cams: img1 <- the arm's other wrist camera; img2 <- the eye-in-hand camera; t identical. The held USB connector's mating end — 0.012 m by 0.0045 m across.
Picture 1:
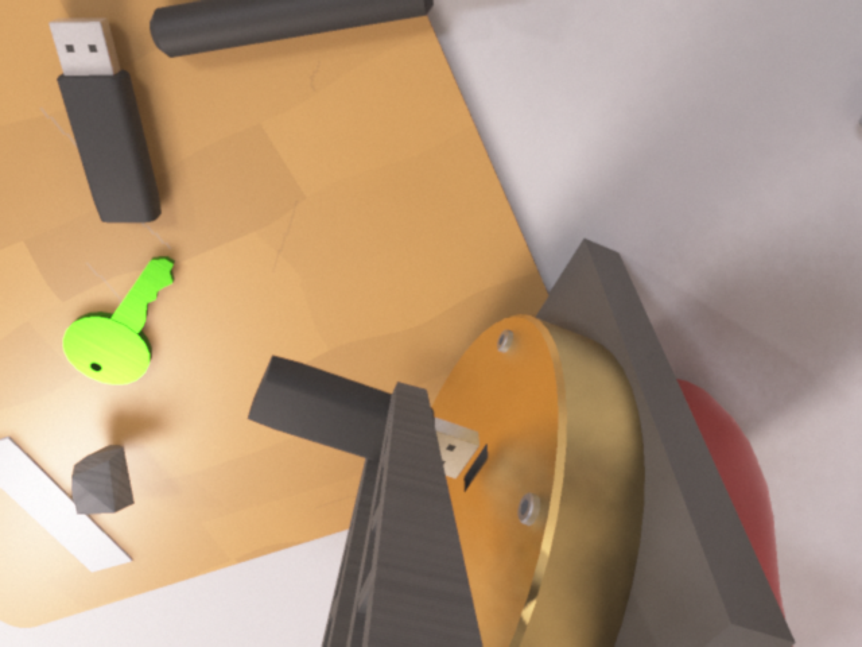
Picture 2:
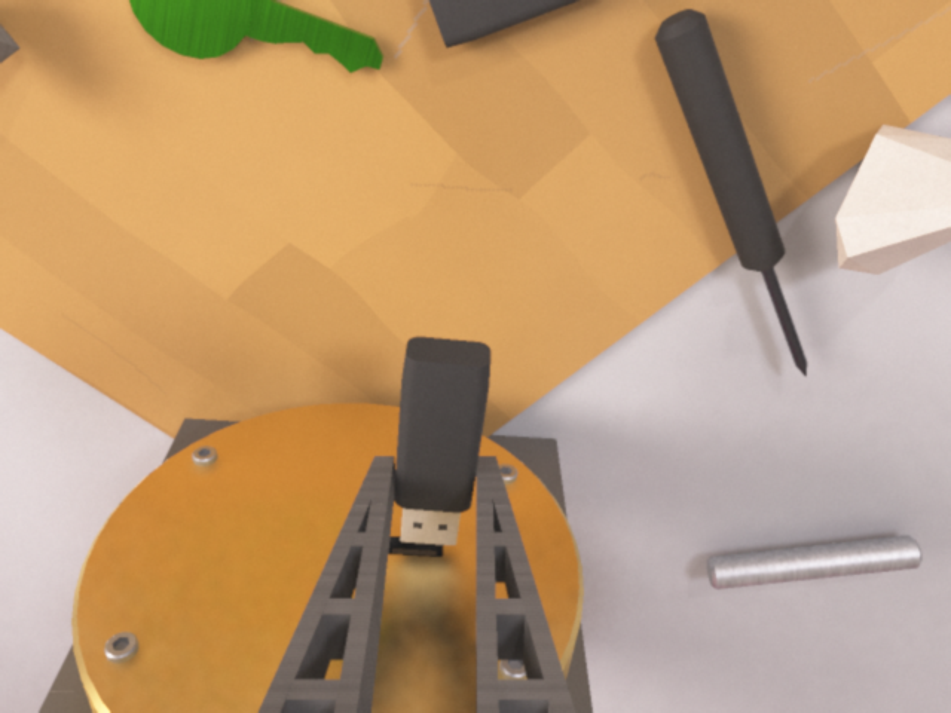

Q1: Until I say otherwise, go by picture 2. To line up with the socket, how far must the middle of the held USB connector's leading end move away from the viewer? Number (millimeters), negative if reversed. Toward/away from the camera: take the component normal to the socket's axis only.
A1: 0.0
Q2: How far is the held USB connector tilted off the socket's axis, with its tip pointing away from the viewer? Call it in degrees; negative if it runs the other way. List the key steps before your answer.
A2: If it were straight, the held USB connector would be seen about 42° from end-on
It's seen about 41° from end-on
Its tail end leans 42 - 41 = 1° toward the viewer, so its tip points away from the viewer
So: 1
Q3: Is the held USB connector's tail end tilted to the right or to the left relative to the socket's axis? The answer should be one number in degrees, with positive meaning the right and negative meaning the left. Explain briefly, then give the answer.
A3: Tip at (428, 536)
30 mm back along its center line: (439, 432)
If it were straight, that would be at (435, 429)
The difference has a component of 4.2 px to the right
At about 5.14 px/mm, that's 4.2 / 5.14 = 0.8 mm
Its tail end leans asin(0.8 / 30) = 2° that way, so its tip points to the left
So: 2
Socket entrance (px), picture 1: (475, 468)
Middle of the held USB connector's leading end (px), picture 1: (467, 455)
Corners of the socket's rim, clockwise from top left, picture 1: (487, 442), (488, 458), (464, 493), (463, 477)
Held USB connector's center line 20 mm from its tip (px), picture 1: (387, 429)
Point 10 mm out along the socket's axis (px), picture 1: (436, 455)
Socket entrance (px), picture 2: (414, 546)
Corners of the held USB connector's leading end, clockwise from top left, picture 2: (402, 526), (456, 530), (456, 546), (400, 542)
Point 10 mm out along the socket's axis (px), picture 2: (416, 514)
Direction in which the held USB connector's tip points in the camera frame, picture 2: [-0.11, 0.81, 0.58]
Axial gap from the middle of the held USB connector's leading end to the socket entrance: 3.5 mm
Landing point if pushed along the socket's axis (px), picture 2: (428, 547)
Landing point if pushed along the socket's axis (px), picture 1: (481, 460)
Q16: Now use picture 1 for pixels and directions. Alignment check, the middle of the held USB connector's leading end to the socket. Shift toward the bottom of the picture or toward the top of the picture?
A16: Down
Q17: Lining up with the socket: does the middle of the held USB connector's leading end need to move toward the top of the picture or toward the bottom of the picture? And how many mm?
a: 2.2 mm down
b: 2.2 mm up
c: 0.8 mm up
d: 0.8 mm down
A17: a
